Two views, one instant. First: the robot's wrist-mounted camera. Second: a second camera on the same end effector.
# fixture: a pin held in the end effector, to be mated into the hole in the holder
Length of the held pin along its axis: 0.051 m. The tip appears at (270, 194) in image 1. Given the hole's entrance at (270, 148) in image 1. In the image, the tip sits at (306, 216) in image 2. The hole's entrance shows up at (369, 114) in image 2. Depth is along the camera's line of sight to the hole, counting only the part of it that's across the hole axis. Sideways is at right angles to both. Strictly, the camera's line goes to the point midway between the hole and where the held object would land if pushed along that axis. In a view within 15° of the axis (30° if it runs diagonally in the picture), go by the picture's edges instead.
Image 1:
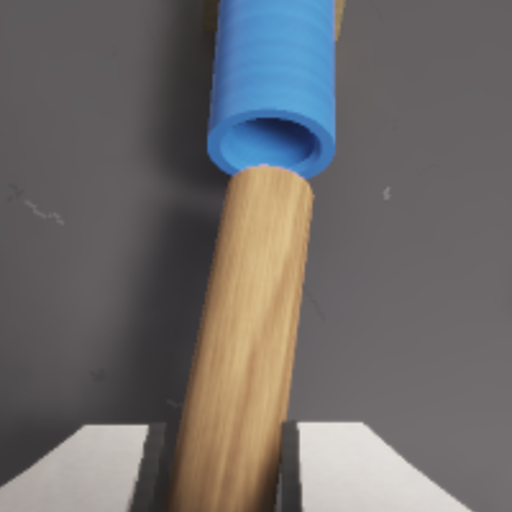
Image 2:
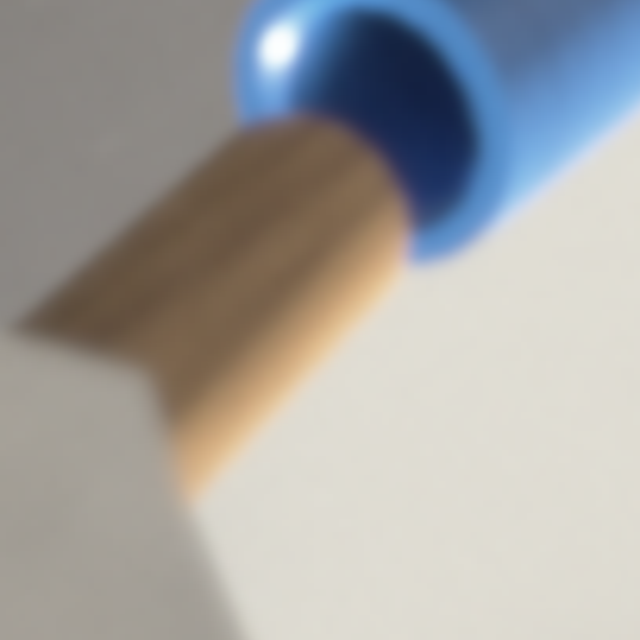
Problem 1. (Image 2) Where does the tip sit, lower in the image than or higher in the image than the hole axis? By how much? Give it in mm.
2 mm lower
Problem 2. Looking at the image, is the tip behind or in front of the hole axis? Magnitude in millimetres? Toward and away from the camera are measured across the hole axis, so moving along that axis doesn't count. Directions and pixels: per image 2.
0 mm
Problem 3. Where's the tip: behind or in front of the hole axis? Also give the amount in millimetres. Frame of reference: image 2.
0 mm
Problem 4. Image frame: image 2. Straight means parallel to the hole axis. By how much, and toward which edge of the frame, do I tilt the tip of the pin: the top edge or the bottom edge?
5° toward the bottom edge
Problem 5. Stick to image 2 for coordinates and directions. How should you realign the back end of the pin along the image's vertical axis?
Tilt it up
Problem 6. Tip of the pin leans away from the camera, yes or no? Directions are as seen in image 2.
Yes
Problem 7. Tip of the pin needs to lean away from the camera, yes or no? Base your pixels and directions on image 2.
No
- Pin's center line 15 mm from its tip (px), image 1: (248, 328)
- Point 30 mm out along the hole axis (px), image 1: (258, 439)
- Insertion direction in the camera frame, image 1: [0.02, -0.78, 0.63]
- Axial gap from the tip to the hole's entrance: 7 mm
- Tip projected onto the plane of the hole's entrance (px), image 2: (399, 148)
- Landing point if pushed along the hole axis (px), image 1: (272, 138)
